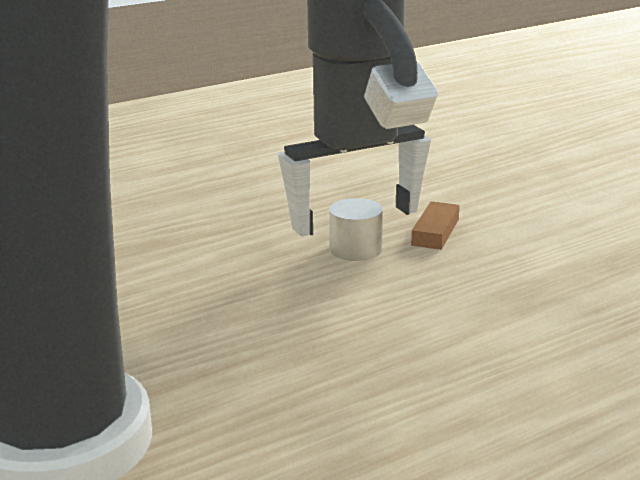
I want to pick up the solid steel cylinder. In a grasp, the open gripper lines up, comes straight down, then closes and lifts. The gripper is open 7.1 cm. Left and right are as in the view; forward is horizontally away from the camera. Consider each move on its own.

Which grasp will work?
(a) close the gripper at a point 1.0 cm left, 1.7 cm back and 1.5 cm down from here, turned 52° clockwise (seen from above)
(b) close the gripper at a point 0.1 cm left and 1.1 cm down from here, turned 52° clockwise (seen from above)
(b)

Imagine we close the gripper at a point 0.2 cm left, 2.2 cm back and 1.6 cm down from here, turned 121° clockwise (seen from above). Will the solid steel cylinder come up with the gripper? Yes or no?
No

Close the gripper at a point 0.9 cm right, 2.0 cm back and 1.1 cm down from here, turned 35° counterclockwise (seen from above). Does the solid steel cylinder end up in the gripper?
No
